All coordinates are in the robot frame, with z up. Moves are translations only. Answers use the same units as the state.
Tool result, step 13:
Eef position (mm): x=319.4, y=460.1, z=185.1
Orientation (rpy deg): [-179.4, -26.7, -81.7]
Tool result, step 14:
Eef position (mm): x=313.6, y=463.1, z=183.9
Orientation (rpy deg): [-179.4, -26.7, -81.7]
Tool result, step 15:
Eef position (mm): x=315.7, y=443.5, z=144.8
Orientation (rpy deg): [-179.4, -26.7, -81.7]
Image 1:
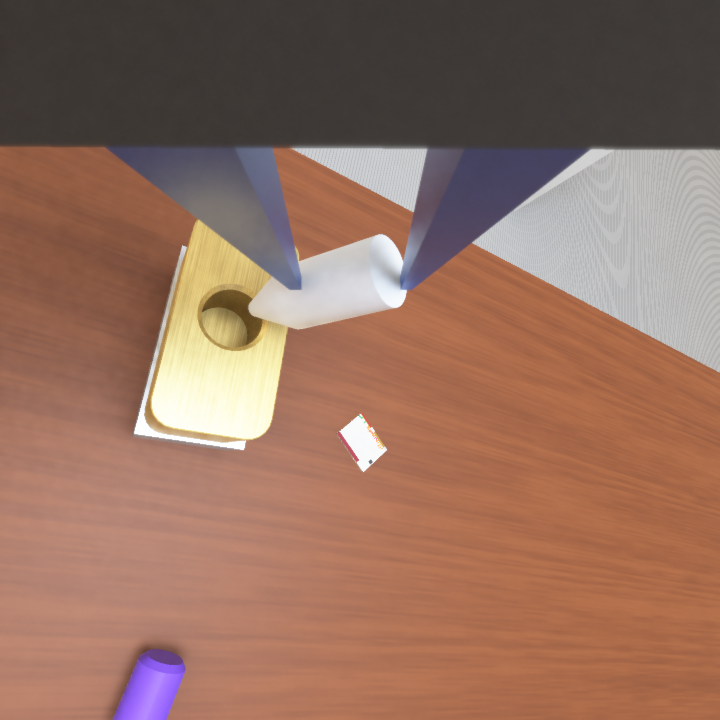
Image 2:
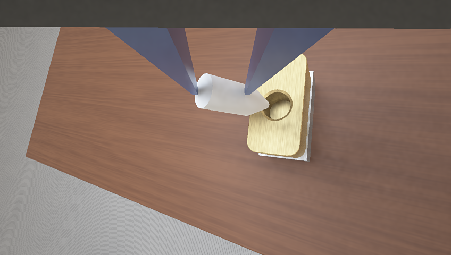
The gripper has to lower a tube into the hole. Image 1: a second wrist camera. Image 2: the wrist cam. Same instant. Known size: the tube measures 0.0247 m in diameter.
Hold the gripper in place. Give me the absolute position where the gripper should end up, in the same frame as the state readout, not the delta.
x=315.7, y=443.5, z=144.8
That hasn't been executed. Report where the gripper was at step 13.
x=319.4, y=460.1, z=185.1
